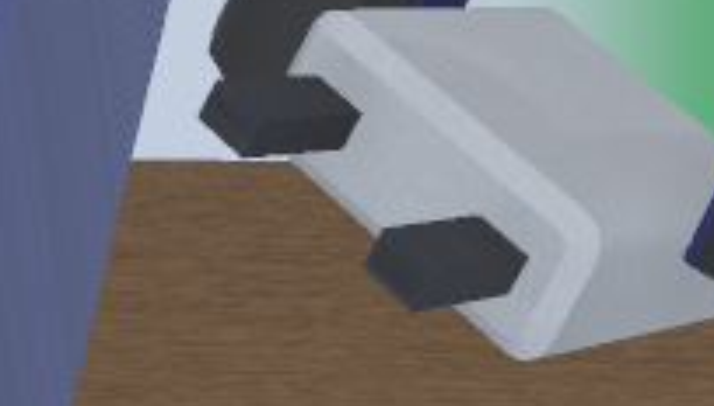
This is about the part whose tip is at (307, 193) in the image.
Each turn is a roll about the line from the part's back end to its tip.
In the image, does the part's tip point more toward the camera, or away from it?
Toward
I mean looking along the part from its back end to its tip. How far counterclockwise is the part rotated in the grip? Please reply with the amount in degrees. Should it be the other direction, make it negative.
13
